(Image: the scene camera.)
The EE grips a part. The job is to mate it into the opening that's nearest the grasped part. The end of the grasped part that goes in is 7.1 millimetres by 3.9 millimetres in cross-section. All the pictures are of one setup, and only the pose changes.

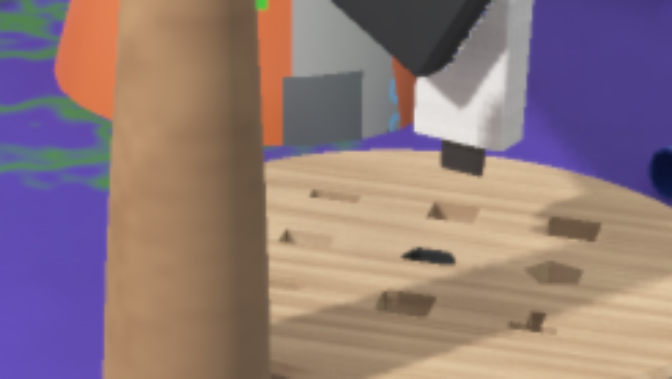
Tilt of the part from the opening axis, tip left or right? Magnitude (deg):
Left, 0.1°

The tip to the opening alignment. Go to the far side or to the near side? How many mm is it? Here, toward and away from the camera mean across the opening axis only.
Far side, 0.3 mm

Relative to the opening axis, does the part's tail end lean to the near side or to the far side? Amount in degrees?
Far side, 0.7°

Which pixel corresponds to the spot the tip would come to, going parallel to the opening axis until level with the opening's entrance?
(459,258)

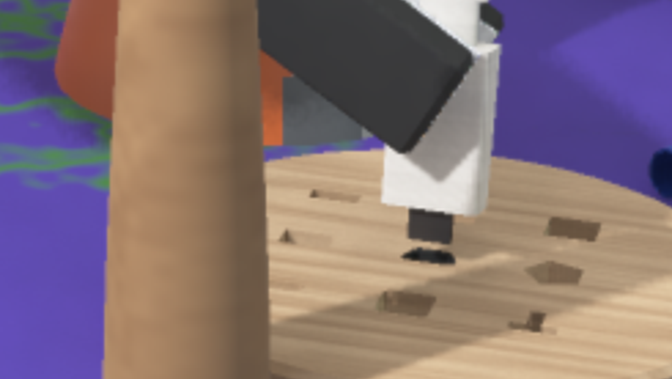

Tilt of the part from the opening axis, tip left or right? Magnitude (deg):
Left, 1.1°

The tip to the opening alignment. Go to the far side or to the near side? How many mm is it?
Far side, 1.6 mm

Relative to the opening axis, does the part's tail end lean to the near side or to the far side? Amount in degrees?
Far side, 9.3°

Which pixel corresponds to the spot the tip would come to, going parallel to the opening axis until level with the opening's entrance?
(430,260)

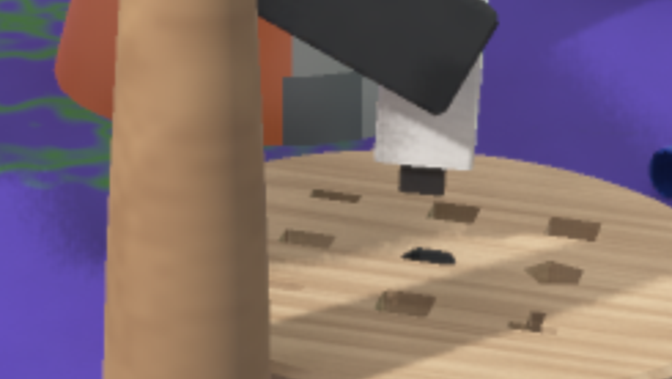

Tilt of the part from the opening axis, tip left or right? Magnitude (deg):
Left, 1.2°

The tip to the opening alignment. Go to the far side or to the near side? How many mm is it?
Near side, 1.2 mm

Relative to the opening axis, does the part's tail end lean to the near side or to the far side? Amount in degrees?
Near side, 1.4°

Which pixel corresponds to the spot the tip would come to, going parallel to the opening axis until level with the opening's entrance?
(418,252)

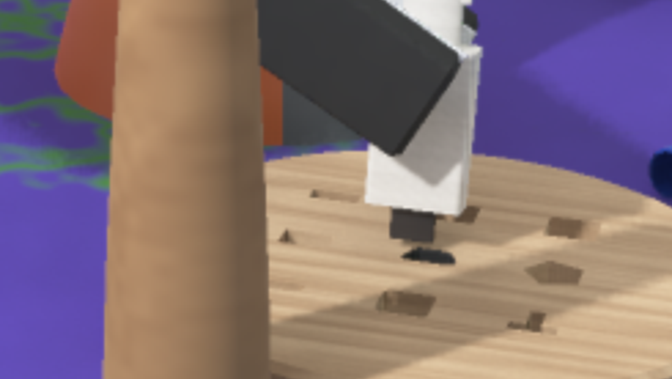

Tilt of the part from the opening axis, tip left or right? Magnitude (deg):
Left, 1.9°

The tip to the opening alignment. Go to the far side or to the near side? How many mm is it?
Near side, 3.5 mm

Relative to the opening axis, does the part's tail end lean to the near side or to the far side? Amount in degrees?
Far side, 9.0°

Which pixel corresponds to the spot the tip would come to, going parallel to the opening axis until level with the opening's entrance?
(412,246)

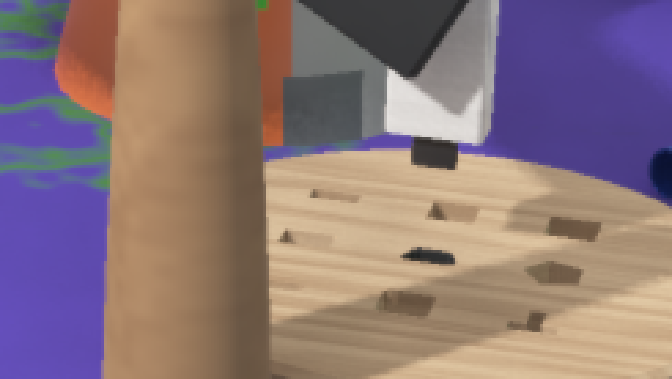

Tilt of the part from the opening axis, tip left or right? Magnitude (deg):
0.0°

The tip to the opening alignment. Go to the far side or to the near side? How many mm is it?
0.0 mm

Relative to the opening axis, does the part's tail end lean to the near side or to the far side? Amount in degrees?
0.0°

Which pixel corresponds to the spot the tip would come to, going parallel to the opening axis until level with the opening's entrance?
(430,256)

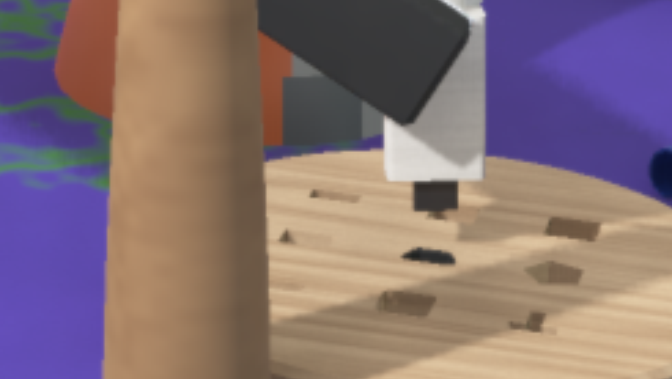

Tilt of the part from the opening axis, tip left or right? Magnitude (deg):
Right, 3.6°

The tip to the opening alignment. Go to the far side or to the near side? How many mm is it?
Near side, 2.4 mm

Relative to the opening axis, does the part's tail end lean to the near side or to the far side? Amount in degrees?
Far side, 4.9°

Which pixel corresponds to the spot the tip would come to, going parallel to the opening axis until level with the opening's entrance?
(432,250)

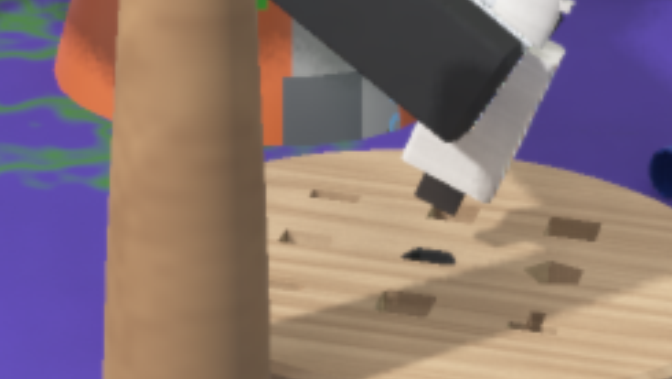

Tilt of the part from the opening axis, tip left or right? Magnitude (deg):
Left, 19.9°

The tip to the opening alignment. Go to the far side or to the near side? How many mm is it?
Near side, 1.2 mm

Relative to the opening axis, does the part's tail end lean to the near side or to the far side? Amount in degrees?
Near side, 5.2°

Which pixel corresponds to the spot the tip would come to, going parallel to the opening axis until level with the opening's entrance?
(433,253)
